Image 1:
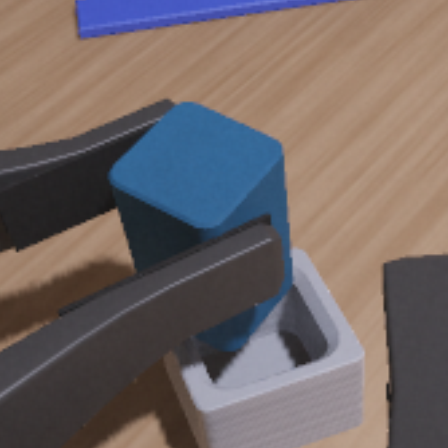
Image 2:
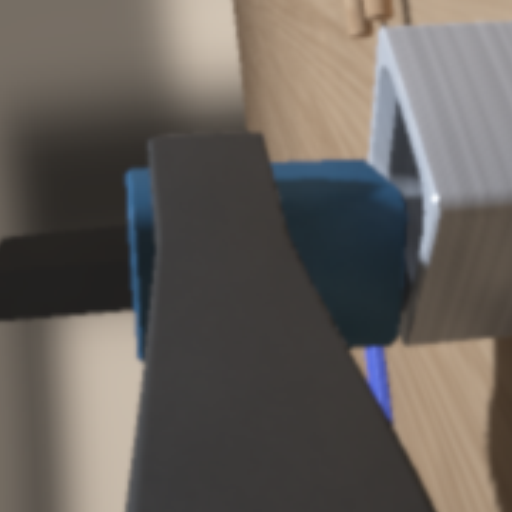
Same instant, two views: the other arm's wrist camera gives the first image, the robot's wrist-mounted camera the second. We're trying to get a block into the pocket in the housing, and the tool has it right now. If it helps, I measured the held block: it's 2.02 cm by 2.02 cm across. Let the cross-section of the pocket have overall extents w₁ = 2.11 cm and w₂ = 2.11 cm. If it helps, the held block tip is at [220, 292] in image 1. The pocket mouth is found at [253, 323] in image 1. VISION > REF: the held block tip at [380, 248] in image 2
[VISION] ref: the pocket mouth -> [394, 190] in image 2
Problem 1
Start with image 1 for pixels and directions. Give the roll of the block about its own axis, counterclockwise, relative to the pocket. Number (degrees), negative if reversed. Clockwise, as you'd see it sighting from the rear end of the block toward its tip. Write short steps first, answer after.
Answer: Across its tip, its midline runs from [176, 270] to [265, 316]
Matched to the pocket, that would run from [201, 253] to [239, 334]
So it's rolled about 34° counterclockwise
So: +34
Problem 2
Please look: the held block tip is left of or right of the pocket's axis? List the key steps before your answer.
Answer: Tip at [220, 292], pocket at [253, 323]
Gap along the axis ≈ 1.7 mm
Pushed straight in, it lands at [221, 299]
Its miss has a component of 29.3 px left
Scale that way ≈ 5.8 px/mm
Offset = 29.3 / 5.8 = 5.1 mm
So: Left
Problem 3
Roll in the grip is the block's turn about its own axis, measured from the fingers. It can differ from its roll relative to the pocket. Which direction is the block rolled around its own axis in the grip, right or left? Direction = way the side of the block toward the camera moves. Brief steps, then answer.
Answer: Across its tip, its midline runs from [176, 270] to [265, 316]
Square in the fingers, that would run from [195, 256] to [246, 331]
So it's rolled about 26° right
So: Right
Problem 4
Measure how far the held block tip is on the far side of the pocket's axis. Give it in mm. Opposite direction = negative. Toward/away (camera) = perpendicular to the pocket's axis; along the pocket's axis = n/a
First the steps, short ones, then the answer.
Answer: Image 1: tip at [220, 292], pocket at [253, 323]
Image 2: tip at [380, 248], pocket at [394, 190]
Let g be the gap along the axis, d the offset away from image 1's camera, and s the offset to the right in image 1
s ≈ -5.0 mm
In image 1 it looks 5.9 mm out along the axis: 0.68 g + 0.73 d + 0.02 s = 5.9
In image 2 it looks 2.4 mm out along the axis: 0.98 g + 0.18 d + 0.08 s = 2.4
Solving: g = 1.6 mm, d = 6.7 mm
So: +6.7
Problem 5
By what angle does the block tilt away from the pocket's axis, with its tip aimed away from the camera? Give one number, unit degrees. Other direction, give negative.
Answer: +7
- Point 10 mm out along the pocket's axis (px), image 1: [248, 281]
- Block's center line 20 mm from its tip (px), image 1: [205, 214]
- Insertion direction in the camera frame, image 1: [0.03, 0.62, 0.78]
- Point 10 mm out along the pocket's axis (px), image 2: [315, 196]
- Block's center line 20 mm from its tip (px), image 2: [227, 257]
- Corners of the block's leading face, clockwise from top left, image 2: [362, 158], [408, 198], [398, 348], [357, 288]
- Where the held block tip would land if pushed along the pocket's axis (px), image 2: [393, 247]
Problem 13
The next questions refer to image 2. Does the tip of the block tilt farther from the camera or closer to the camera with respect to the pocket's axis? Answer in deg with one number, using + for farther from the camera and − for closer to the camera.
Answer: +7
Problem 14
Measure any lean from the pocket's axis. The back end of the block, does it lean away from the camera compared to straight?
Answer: No
